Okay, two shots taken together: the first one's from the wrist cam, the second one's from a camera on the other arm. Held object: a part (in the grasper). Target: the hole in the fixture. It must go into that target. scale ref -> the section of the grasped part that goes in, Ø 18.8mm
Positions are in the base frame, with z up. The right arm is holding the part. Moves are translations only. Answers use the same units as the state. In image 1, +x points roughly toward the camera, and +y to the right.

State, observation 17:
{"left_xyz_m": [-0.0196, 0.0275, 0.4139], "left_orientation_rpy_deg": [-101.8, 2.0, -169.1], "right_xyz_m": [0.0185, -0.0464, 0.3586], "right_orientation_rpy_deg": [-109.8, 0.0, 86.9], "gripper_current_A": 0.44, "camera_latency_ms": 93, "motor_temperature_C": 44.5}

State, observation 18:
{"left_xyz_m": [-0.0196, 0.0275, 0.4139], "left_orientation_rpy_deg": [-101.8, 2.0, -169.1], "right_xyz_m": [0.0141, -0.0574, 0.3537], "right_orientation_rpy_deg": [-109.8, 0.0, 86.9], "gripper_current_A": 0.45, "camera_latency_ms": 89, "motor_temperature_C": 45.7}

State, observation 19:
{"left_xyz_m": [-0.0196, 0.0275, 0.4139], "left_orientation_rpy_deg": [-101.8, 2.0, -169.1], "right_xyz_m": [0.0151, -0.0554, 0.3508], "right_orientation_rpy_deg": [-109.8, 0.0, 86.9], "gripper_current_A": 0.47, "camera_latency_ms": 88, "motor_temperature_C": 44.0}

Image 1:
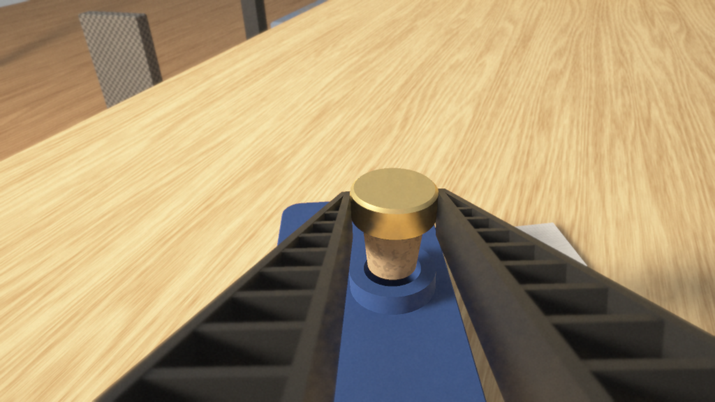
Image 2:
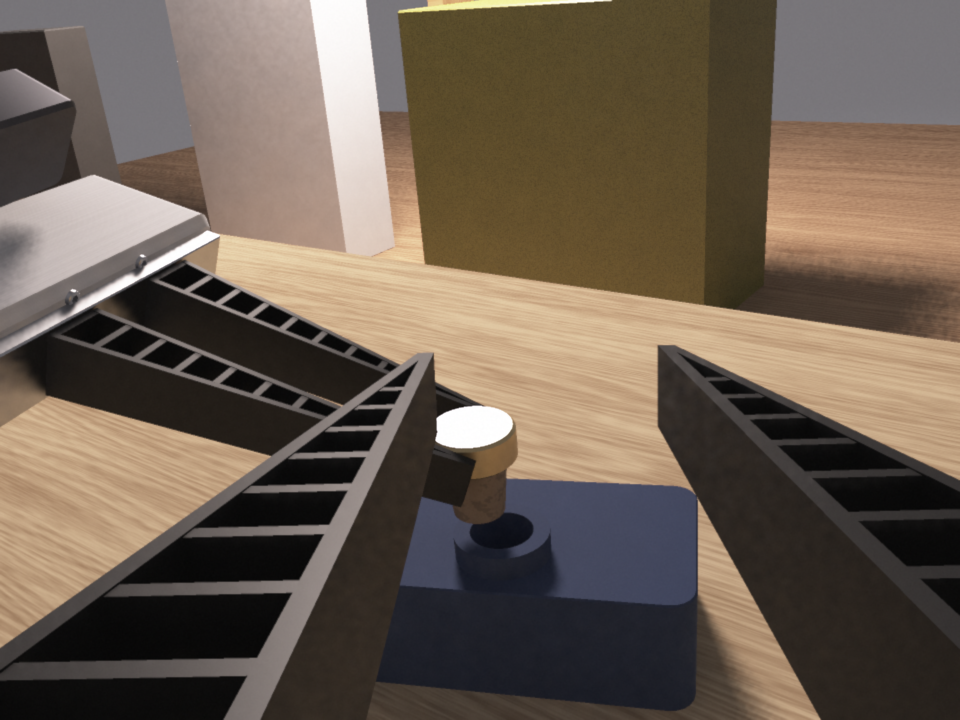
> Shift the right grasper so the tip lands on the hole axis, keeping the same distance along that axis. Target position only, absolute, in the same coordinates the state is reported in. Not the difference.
[0.0086, -0.0547, 0.3508]
